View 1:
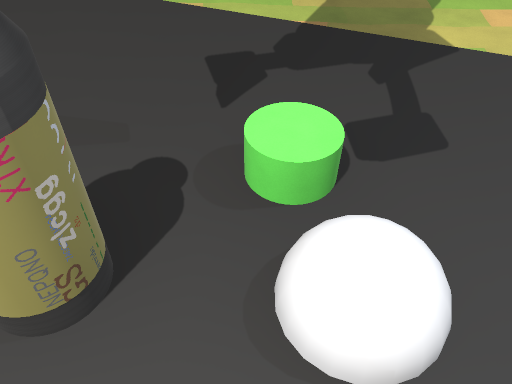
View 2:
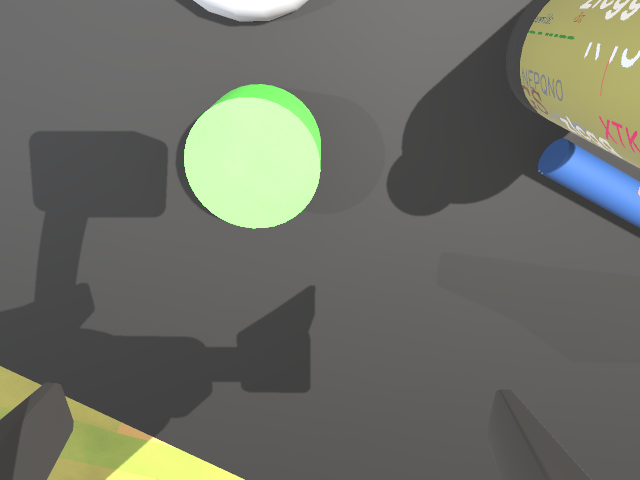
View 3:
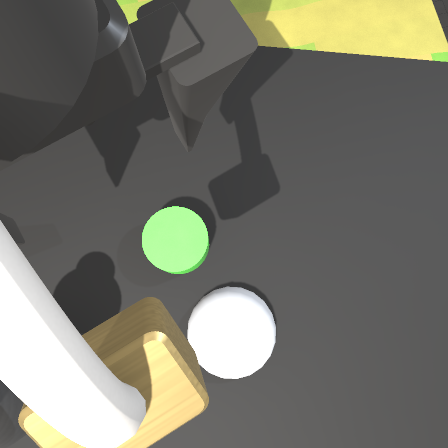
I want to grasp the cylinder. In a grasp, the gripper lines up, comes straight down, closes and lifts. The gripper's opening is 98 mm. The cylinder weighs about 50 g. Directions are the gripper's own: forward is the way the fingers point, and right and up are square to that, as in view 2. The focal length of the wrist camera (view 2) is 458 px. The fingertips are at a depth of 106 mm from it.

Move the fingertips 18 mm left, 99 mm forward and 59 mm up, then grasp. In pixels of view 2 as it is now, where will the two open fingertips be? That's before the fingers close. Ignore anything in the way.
[113, 73] and [383, 76]

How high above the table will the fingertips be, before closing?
16 mm

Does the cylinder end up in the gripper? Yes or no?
No

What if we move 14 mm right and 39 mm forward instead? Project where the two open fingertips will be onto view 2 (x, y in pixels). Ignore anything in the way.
[175, 306] and [495, 310]

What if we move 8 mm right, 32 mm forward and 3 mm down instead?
[149, 327] and [481, 332]
